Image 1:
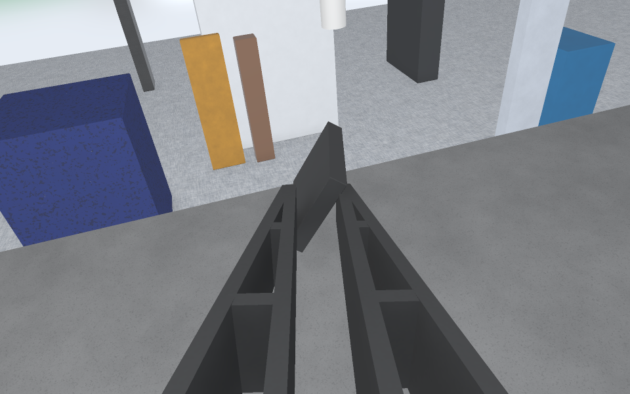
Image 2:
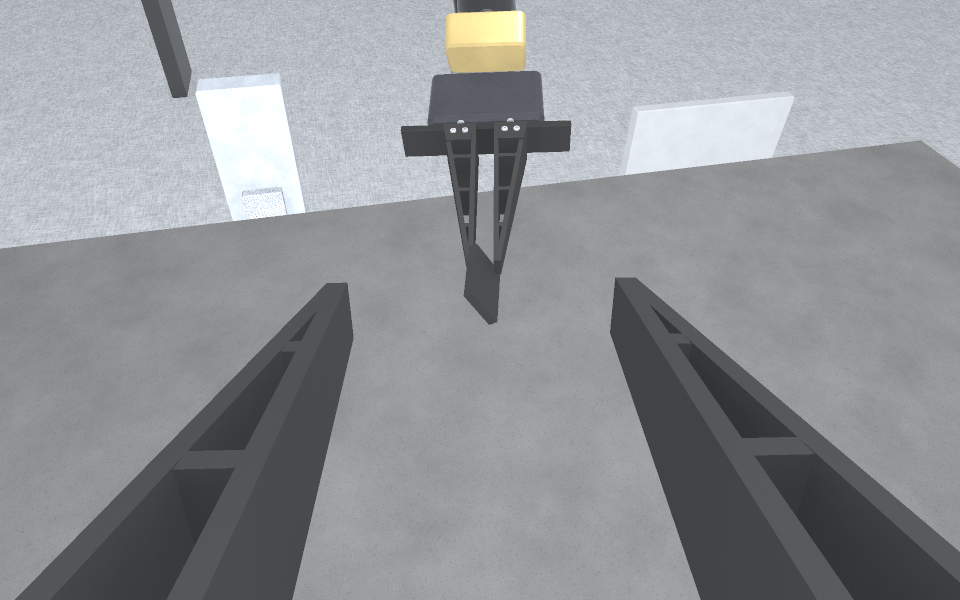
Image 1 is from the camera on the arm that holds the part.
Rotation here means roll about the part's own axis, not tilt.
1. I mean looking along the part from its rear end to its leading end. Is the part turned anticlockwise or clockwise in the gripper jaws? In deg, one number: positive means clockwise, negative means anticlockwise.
28
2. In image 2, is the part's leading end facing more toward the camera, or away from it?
toward
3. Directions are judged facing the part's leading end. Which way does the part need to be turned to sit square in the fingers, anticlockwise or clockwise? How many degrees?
clockwise, 28°
